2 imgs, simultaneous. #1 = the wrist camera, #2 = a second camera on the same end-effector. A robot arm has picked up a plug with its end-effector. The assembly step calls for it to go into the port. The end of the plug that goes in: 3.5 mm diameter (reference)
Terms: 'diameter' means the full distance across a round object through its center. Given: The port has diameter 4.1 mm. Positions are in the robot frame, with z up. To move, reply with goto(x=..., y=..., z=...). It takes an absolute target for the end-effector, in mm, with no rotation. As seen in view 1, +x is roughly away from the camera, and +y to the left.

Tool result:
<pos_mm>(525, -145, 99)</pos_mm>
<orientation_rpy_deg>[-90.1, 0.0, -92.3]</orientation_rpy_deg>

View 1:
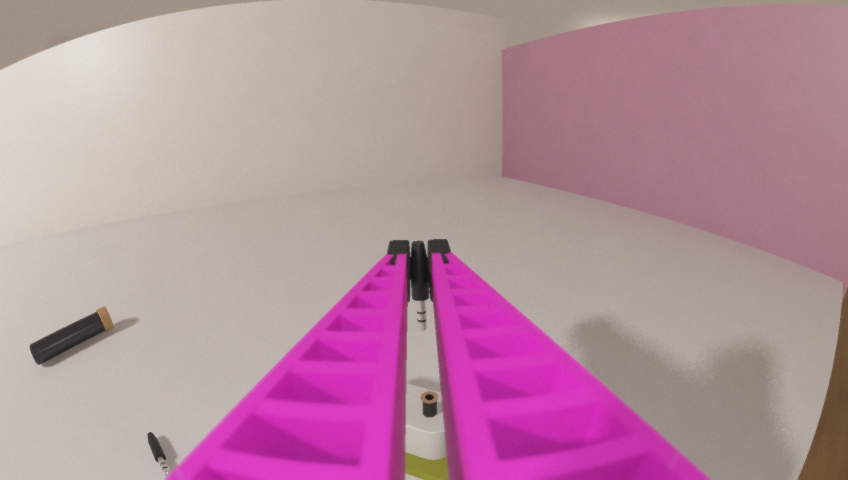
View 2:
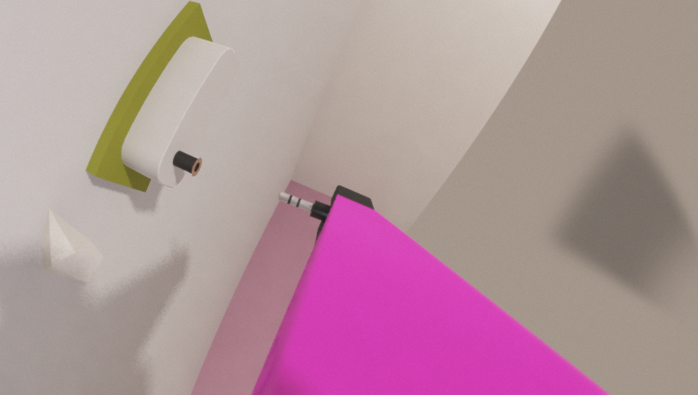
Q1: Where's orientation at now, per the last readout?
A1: [-90.1, 0.0, -92.3]

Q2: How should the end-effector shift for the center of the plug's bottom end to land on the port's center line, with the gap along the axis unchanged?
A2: goto(x=523, y=-147, z=99)

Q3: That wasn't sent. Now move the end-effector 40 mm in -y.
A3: goto(x=525, y=-185, z=99)
